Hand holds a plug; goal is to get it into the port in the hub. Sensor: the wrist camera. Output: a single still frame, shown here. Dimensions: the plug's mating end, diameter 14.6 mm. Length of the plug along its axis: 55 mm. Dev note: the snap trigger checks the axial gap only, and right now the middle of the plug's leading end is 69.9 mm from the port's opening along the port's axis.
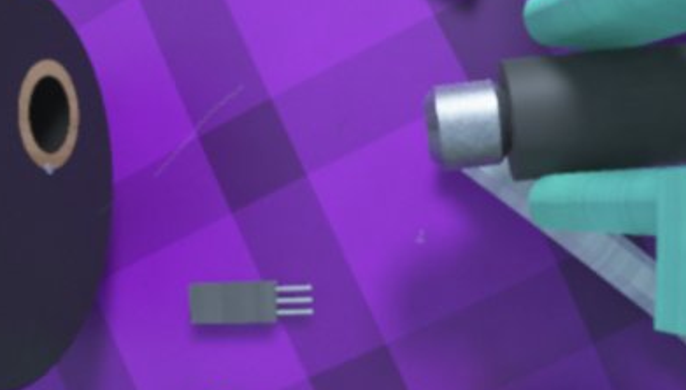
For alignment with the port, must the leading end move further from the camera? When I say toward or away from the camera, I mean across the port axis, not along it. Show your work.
Leading end at [426, 130], port at [50, 114]
Gap along the axis ≈ 69.9 mm
Pushed straight in, it lands at [66, 138]
Its miss has a component of 15.3 px further from the camera
Scale that way ≈ 2.72 px/mm
Offset = 15.3 / 2.72 = 5.6 mm
Answer: No
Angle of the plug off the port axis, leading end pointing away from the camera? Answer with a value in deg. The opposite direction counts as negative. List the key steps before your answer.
If it were straight, the plug would be seen about 87° from end-on
It's seen about 90° from end-on
Its tail end leans 90 - 87 = 3° further from the camera, so its leading end points nearer to the camera
Answer: -3
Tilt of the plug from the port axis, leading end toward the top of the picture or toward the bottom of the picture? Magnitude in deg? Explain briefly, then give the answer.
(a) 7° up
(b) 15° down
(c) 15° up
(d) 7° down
Leading end at [426, 130]
30 mm back along its center line: [597, 111]
If it were straight, that would be at [600, 131]
The difference has a component of 19.6 px toward the top of the picture
At about 5.84 px/mm, that's 19.6 / 5.84 = 3.4 mm
Its tail end leans asin(3.4 / 30) = 7° that way, so its leading end points toward the bottom of the picture
Answer: d
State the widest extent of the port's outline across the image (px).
79 px
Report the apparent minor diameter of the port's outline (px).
43 px
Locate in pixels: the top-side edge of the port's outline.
[49, 74]
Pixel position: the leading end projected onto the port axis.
[424, 101]
